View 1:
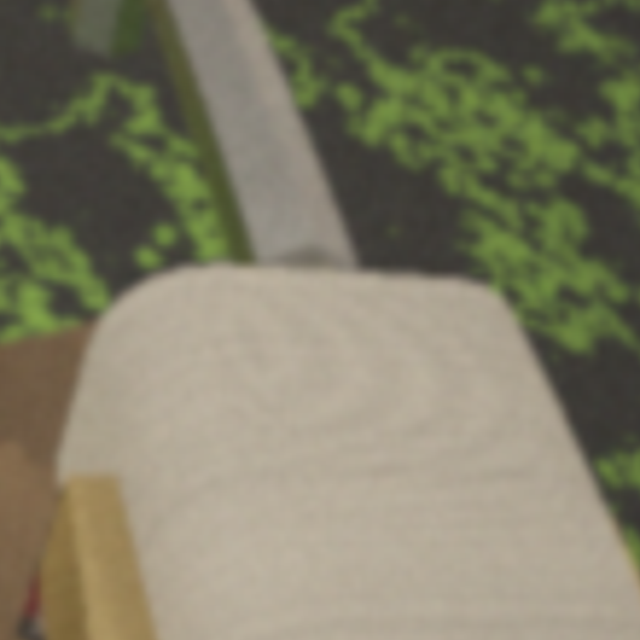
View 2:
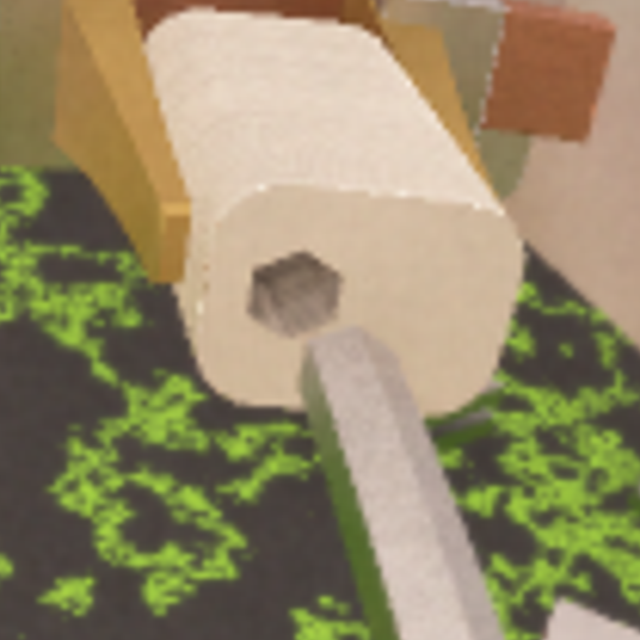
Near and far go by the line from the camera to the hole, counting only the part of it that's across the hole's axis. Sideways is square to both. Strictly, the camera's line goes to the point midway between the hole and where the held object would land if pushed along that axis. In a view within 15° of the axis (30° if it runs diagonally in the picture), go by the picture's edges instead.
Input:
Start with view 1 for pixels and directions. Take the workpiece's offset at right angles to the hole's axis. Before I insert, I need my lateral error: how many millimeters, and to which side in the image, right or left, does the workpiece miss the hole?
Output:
2.2 mm, left
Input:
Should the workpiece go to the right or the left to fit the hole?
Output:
It should go to the right.
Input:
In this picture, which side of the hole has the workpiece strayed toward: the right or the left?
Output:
It has strayed toward the left.
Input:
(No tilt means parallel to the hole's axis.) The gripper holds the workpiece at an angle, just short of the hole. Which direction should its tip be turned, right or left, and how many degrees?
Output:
Right, 3 degrees
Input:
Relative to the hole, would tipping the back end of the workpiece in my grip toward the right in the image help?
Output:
No
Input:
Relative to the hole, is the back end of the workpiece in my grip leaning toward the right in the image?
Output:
Yes
